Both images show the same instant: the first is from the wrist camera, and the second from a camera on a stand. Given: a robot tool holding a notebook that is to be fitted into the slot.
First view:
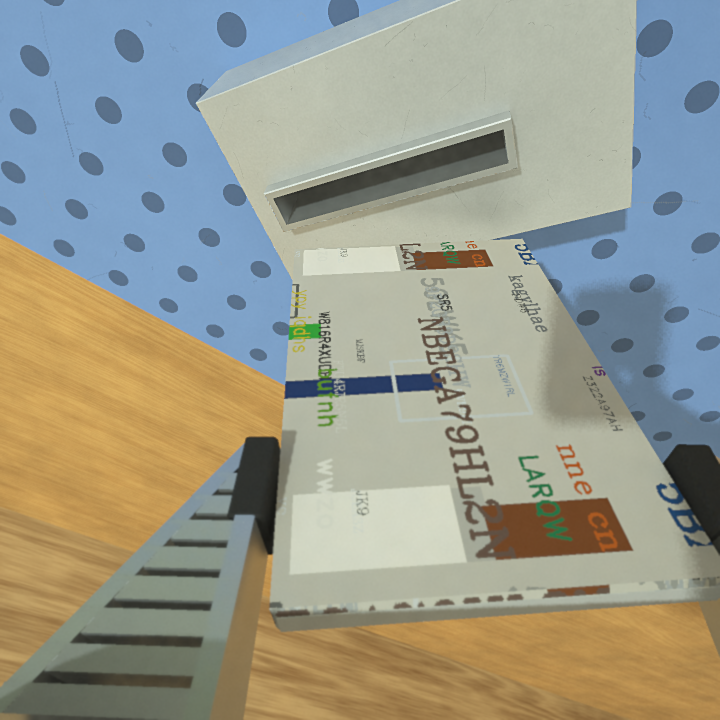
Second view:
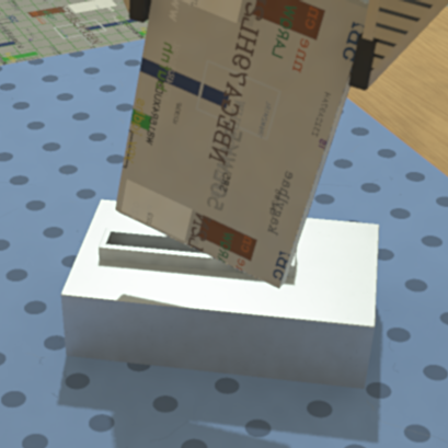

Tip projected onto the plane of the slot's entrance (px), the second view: (198, 273)
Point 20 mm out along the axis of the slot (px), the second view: (198, 204)
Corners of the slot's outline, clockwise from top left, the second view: (110, 230), (291, 247), (289, 262), (105, 244)
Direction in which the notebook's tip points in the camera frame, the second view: [-0.17, 0.71, 0.68]
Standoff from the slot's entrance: 13.3 mm

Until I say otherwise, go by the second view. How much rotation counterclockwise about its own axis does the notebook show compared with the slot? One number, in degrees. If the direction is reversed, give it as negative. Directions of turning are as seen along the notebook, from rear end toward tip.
-19

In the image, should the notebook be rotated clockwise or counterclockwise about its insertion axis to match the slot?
counterclockwise
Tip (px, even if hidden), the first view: (408, 252)

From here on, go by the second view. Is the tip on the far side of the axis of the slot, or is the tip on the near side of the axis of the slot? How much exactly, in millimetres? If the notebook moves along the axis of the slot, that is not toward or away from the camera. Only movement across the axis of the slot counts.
20.1 mm to the near side
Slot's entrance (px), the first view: (384, 181)
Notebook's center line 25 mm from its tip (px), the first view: (419, 296)
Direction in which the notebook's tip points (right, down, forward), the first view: [-0.06, -0.67, 0.74]
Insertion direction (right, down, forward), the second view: [0.01, 0.75, 0.67]

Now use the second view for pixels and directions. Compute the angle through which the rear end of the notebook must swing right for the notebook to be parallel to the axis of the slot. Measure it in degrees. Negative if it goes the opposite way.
-11

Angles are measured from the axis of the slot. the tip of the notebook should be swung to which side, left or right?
right
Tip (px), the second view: (198, 246)
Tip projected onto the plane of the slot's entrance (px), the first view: (410, 231)
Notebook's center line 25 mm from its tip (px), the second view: (212, 192)

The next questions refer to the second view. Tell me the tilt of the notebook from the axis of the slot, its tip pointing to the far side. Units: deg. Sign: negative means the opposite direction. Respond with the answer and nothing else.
1
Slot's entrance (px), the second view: (197, 246)
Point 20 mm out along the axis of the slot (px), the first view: (379, 213)

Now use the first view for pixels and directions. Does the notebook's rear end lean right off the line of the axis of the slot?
Yes

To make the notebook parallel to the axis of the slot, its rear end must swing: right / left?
Left
